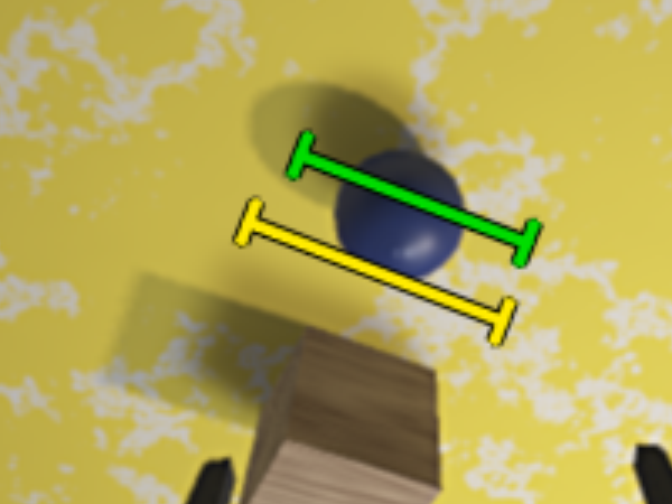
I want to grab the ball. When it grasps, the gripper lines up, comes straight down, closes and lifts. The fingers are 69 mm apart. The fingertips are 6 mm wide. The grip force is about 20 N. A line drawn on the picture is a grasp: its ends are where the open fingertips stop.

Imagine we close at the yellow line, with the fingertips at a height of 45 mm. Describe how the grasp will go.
The fingers miss it, and close on air.
